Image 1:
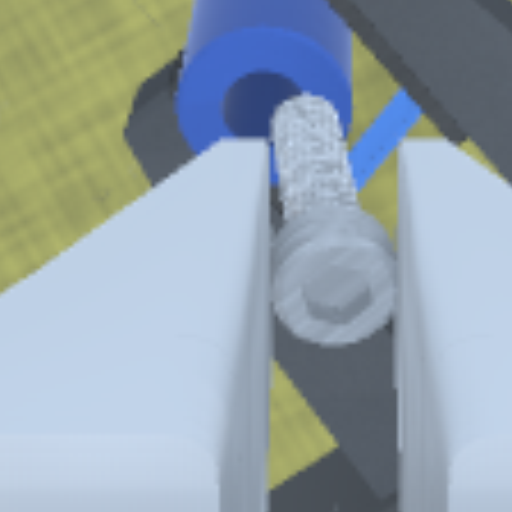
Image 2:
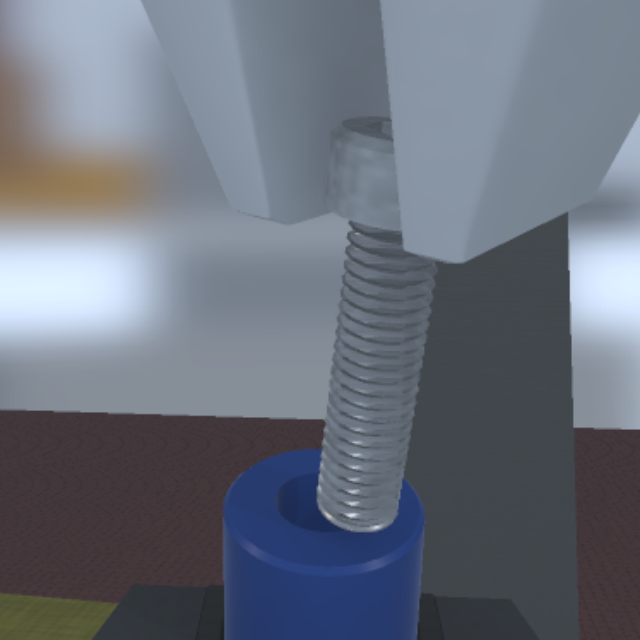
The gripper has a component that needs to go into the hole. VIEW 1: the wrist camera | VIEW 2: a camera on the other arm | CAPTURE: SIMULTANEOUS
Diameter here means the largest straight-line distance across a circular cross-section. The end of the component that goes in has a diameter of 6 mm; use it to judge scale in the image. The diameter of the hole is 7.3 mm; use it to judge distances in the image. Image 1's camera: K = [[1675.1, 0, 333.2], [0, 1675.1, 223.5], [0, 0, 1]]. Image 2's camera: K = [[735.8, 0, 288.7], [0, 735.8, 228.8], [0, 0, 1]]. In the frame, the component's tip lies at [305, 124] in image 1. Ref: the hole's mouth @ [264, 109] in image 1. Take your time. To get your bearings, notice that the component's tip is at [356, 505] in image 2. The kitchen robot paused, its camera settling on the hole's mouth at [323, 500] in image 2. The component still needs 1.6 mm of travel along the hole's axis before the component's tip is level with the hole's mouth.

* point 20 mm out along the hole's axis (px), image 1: [254, 226]
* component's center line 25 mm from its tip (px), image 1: [334, 279]
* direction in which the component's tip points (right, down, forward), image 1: [-0.10, -0.50, 0.86]
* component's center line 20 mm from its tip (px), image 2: [393, 243]
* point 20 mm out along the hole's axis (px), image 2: [330, 246]
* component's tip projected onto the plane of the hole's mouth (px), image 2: [355, 524]
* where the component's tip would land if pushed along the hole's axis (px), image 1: [305, 116]

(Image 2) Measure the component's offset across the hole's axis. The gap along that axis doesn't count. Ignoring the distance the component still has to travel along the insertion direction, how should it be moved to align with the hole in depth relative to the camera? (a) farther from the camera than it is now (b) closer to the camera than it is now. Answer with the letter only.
a

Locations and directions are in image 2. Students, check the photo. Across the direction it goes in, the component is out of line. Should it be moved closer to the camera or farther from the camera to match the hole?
Farther

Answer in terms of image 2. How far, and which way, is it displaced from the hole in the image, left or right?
2.4 mm right

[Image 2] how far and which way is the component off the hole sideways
2.4 mm right

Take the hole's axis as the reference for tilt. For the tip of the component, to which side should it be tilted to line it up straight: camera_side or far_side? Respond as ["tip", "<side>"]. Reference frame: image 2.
["tip", "camera_side"]

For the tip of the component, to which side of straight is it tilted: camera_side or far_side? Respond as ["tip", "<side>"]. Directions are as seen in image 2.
["tip", "far_side"]

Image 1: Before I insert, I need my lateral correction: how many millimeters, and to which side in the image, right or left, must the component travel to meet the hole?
3.5 mm, left
